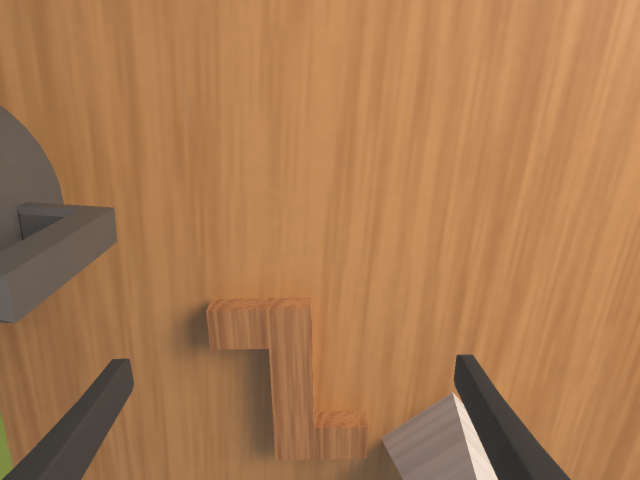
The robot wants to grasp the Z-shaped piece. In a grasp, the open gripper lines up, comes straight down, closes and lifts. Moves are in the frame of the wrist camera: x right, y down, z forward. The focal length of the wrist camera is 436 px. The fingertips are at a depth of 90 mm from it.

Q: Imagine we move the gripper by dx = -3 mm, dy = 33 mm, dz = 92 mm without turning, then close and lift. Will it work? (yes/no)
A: yes

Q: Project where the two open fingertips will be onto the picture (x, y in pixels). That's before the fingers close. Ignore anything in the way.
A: [218, 382] and [378, 380]

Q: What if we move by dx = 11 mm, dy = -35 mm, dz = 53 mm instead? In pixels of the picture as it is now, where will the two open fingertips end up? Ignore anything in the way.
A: [235, 215] and [438, 213]

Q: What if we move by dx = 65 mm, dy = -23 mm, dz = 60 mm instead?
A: [395, 252] and [589, 250]
